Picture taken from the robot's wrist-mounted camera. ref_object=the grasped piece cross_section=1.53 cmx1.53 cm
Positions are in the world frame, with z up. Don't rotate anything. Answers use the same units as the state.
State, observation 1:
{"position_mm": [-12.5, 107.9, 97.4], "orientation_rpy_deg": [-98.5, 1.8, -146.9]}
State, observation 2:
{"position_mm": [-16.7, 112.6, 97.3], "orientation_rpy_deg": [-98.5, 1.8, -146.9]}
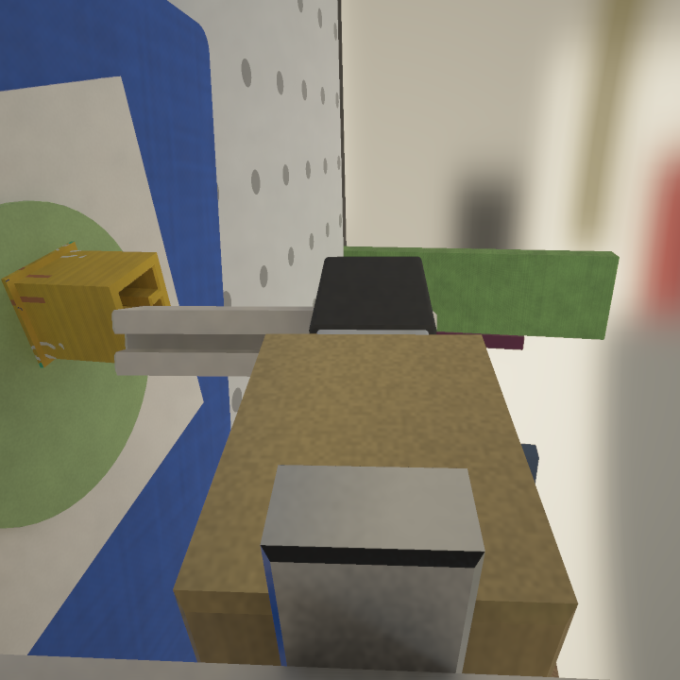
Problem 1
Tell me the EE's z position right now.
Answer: 97.3 mm
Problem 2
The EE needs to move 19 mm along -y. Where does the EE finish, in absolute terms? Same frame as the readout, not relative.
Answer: [-16.7, 93.6, 97.3]
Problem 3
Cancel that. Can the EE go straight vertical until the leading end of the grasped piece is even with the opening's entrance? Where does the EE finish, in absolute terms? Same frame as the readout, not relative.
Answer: [-16.7, 112.6, 92.7]
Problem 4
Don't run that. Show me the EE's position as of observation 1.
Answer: [-12.5, 107.9, 97.4]
